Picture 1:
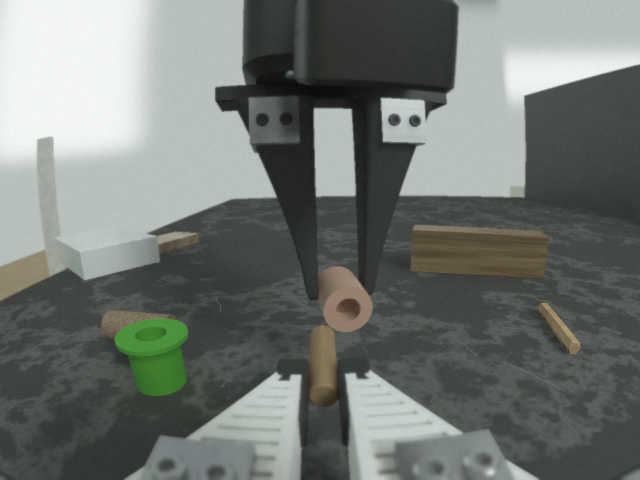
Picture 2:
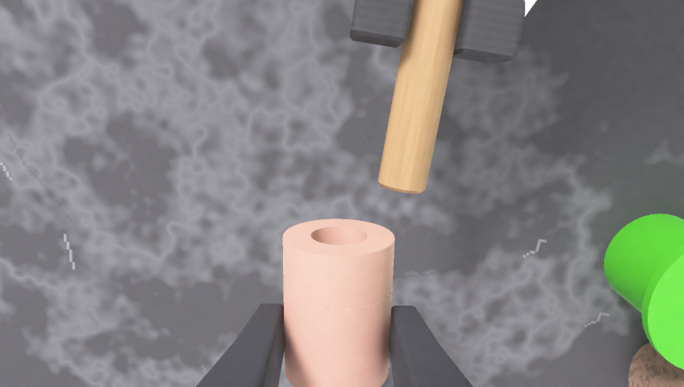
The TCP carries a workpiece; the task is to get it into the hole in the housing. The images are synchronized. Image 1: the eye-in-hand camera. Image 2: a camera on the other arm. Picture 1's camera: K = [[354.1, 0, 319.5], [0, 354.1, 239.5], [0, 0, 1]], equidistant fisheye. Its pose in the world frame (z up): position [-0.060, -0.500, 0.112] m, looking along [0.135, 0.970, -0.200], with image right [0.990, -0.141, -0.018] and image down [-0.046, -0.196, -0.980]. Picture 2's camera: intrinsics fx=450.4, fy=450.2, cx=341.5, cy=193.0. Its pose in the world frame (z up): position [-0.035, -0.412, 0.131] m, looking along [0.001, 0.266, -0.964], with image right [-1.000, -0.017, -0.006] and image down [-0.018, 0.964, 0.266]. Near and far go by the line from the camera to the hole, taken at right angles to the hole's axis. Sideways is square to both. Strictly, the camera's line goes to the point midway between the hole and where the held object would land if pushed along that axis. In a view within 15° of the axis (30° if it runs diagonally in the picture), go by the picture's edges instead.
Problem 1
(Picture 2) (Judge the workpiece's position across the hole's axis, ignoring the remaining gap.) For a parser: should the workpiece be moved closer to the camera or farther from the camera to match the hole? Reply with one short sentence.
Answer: It should be moved closer to the camera.

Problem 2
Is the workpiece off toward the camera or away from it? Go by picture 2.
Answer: away

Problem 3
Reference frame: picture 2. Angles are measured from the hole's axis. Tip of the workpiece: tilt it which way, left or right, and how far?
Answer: 8° to the right

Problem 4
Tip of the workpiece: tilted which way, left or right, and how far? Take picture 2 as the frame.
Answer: 8° to the left
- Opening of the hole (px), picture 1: (348, 309)
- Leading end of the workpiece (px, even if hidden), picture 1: (322, 335)
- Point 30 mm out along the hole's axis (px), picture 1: (371, 352)
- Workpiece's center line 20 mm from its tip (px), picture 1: (323, 368)
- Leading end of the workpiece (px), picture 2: (400, 187)
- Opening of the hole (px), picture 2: (338, 235)
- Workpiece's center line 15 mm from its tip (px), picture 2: (418, 98)
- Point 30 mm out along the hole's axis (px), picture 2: (342, 39)
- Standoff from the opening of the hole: 7 mm
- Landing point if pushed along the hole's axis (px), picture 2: (399, 225)
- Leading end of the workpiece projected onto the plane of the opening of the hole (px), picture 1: (319, 326)
